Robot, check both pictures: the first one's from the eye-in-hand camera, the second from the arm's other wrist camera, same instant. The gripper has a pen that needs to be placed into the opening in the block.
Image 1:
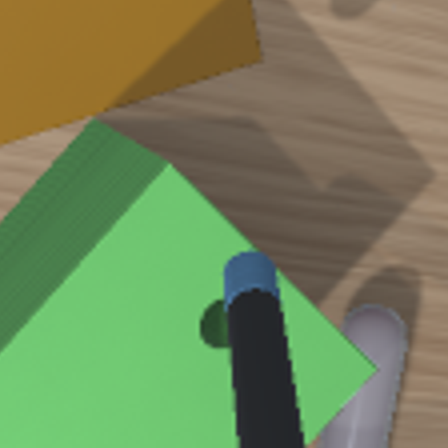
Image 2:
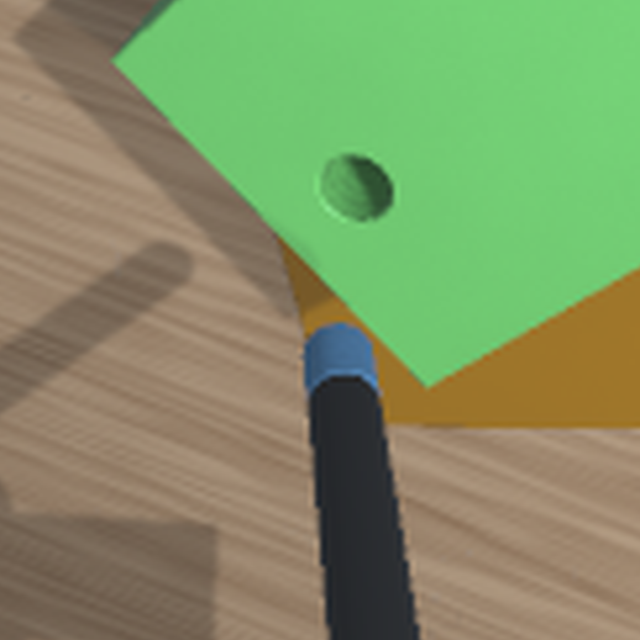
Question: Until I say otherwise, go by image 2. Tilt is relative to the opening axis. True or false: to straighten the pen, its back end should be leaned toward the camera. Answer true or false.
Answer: false

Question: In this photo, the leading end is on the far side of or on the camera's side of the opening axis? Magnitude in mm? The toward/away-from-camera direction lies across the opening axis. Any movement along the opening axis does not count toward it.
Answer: Far side, 13.3 mm

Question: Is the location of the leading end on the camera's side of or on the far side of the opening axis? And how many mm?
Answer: Far side, 13.3 mm

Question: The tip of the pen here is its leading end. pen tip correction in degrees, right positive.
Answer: 14

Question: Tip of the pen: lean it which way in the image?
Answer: Right
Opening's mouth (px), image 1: x=225, y=323
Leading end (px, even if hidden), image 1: x=249, y=271
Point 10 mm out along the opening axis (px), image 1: x=246, y=341
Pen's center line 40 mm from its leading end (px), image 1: x=265, y=401
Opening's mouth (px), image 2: x=354, y=189
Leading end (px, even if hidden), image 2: x=337, y=351
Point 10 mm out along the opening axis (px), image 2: x=333, y=231
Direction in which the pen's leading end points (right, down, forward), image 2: [0.01, -0.53, 0.85]
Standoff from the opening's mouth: 15.1 mm
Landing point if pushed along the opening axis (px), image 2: x=368, y=285
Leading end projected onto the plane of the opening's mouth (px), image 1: x=216, y=248

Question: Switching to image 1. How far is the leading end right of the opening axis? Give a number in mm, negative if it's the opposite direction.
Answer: -2.2
